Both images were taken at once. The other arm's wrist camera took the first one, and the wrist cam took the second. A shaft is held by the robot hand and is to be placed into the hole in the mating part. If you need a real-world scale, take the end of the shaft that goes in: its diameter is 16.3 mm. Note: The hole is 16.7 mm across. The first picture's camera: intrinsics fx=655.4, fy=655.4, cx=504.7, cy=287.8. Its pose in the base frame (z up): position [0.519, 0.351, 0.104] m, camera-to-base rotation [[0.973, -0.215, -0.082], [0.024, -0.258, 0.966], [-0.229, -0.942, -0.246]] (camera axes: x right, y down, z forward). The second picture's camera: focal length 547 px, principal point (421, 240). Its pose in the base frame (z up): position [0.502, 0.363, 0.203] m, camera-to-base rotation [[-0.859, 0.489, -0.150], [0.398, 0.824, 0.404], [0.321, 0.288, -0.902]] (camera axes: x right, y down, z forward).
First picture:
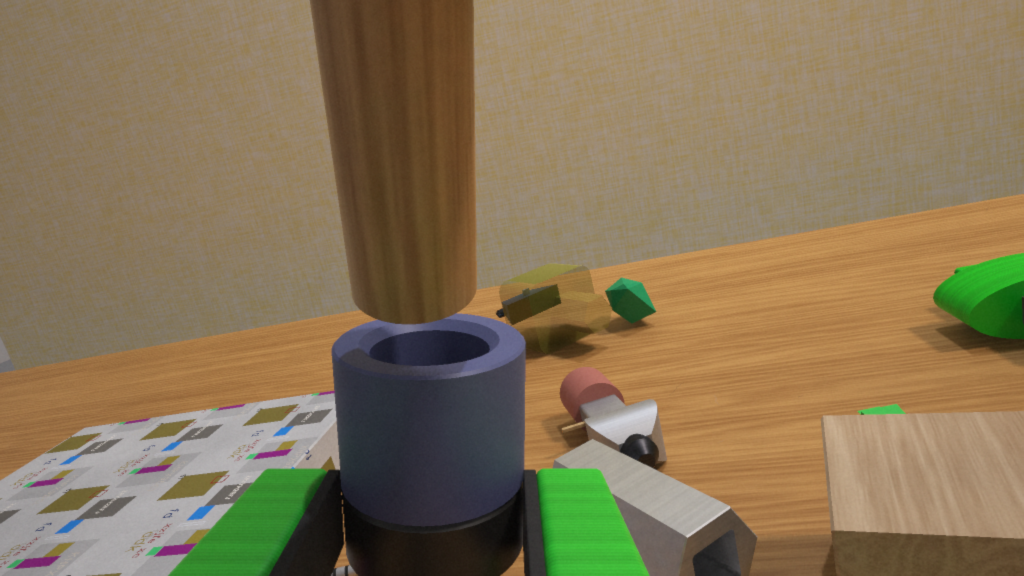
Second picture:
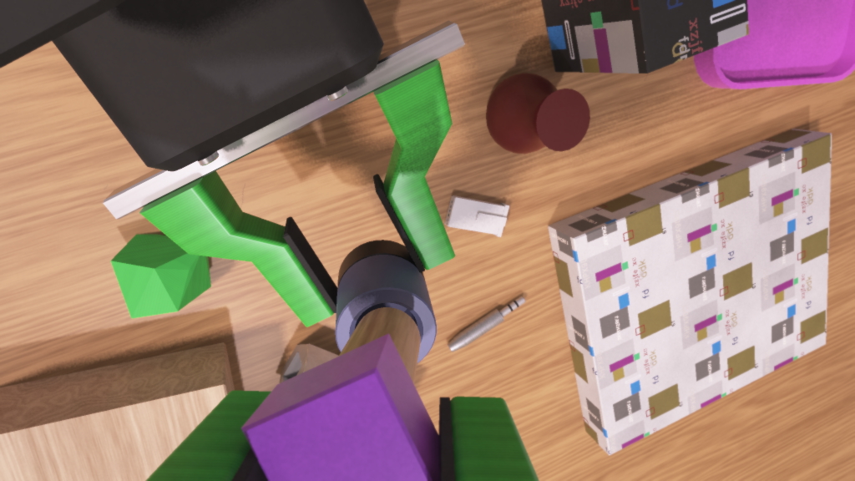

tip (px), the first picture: (414, 286)
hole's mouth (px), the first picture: (429, 339)
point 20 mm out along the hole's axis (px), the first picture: (425, 196)
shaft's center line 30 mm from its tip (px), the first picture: (396, 50)
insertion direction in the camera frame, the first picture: [0.00, 0.97, 0.26]
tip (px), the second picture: (387, 339)
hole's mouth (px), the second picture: (386, 333)
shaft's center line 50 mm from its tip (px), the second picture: (353, 432)
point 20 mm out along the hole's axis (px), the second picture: (391, 381)
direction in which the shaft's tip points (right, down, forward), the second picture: [0.04, -0.11, 0.99]
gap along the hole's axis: 8.6 mm
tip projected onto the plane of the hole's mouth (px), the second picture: (385, 321)
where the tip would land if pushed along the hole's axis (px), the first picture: (417, 348)

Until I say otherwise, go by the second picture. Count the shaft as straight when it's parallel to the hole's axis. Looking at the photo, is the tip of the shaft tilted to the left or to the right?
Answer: To the right.

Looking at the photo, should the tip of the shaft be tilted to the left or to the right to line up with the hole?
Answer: To the left.

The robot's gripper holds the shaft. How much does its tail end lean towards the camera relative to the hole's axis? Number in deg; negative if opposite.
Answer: 18

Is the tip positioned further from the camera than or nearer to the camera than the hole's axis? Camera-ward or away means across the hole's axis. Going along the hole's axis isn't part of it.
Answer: nearer

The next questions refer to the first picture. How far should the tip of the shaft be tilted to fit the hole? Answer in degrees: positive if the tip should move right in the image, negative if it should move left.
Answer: -2°

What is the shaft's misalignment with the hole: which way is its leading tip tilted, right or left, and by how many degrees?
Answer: Right, 2 degrees
